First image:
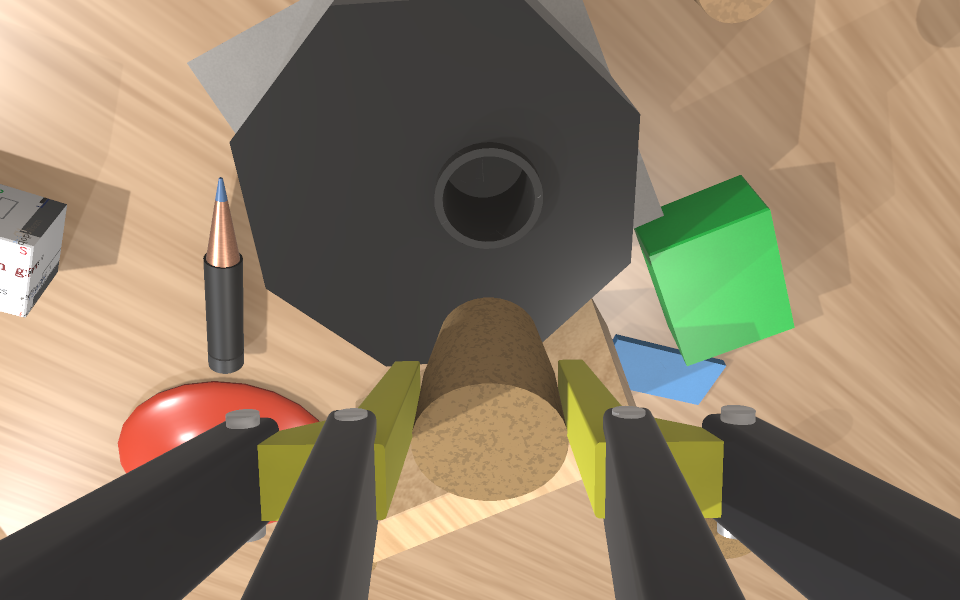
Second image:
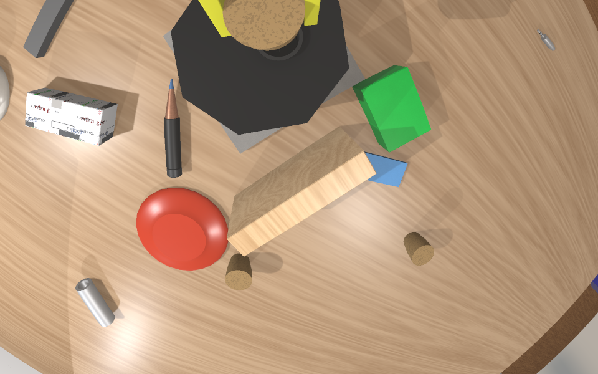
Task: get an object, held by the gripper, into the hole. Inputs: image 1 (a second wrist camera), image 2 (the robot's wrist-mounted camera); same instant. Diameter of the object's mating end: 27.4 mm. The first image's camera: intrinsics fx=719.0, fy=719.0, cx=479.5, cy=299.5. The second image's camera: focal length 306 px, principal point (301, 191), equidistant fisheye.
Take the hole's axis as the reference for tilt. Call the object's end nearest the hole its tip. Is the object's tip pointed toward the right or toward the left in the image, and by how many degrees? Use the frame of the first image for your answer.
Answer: Toward the right, 3°
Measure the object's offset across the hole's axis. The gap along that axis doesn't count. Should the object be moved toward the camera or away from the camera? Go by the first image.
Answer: toward the camera
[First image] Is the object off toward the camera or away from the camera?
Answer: away from the camera
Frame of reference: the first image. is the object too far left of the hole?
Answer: yes
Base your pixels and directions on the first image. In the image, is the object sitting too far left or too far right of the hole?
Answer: Left
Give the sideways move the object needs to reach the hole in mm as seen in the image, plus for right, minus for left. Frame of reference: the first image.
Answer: +4 mm
